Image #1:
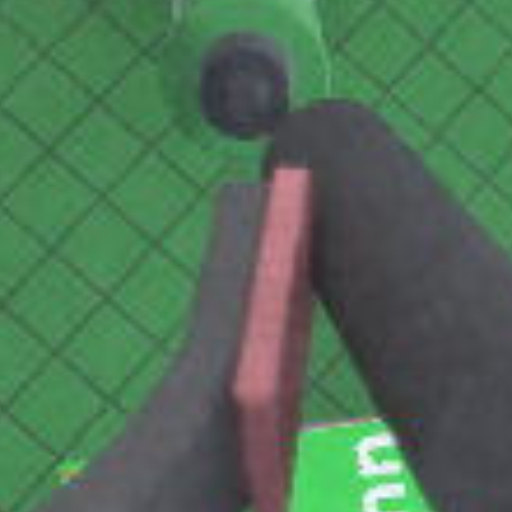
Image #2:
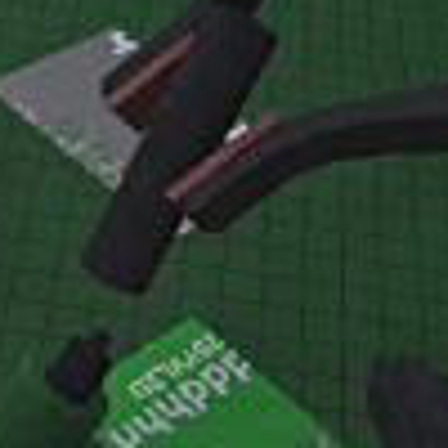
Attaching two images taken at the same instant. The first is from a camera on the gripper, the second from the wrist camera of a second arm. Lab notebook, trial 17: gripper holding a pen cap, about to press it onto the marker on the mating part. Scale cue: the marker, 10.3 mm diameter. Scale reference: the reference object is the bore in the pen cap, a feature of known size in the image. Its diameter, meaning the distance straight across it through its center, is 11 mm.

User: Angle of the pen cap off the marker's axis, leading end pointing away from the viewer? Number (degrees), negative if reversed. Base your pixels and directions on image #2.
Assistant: -7
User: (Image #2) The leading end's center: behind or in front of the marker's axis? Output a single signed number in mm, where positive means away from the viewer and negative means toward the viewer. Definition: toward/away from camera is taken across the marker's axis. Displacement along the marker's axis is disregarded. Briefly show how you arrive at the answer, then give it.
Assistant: Image #2: leading end at [112, 275], marker at [104, 334]
Image #1: leading end at [330, 165], marker at [244, 107]
Let g be the gap along the axis, d the offset away from image #2's camera, and s the offset to the right in image #2
s ≈ -4.8 mm
In image #2 it looks 9.5 mm out along the axis: 0.88 g + 0.48 d + 0.01 s = 9.5
In image #1 it looks 5.0 mm out along the axis: 0.24 g + 0.81 d + 0.54 s = 5.0
Solving: g = 6.8 mm, d = 7.3 mm
=> 7.3
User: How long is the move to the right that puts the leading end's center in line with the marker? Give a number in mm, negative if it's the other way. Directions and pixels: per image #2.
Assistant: 4.8
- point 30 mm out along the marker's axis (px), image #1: [240, 205]
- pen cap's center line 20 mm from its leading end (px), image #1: [386, 246]
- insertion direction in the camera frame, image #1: [-0.13, -0.30, 0.95]
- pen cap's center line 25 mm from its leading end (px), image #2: [175, 154]
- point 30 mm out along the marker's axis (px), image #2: [195, 205]
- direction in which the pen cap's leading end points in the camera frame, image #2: [-0.42, 0.84, 0.35]
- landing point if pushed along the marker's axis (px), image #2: [93, 303]
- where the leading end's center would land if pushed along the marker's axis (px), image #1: [326, 146]
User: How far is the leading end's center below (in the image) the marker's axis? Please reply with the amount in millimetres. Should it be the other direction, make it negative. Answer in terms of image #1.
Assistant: 4.1
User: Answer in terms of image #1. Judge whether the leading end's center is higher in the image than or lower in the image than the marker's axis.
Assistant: lower
